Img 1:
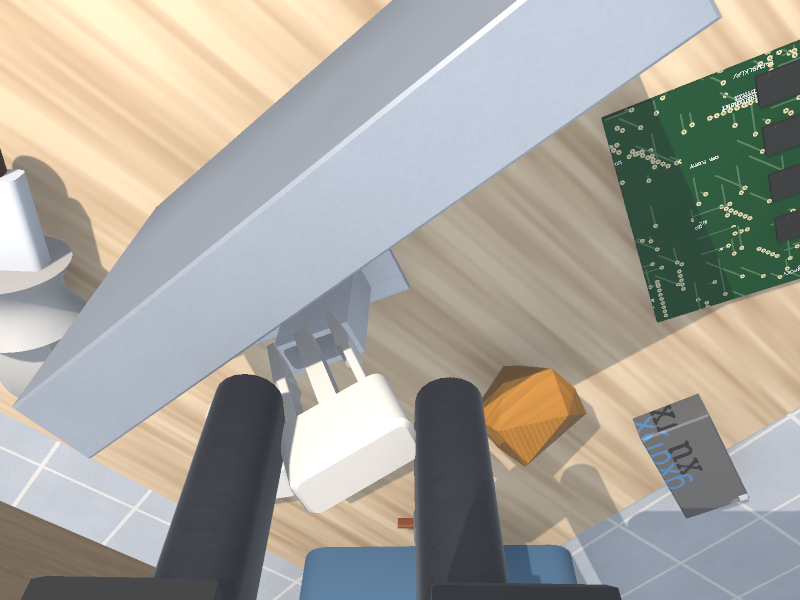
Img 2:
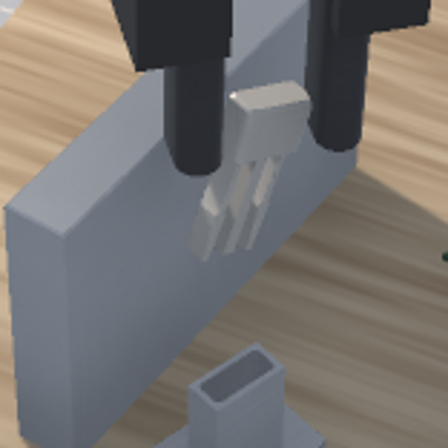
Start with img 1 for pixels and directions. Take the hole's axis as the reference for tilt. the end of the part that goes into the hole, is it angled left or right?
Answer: left

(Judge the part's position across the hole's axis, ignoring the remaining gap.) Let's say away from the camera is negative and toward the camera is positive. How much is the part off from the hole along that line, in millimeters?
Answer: +21 mm

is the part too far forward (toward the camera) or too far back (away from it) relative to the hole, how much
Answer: too far forward, 21 mm

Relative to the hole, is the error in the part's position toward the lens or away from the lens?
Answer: Toward the lens

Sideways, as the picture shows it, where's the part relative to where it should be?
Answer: Too far left

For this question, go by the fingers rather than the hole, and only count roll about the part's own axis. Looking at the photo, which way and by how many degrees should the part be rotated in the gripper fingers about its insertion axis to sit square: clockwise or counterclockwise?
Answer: clockwise, 25°

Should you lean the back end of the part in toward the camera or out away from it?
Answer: away
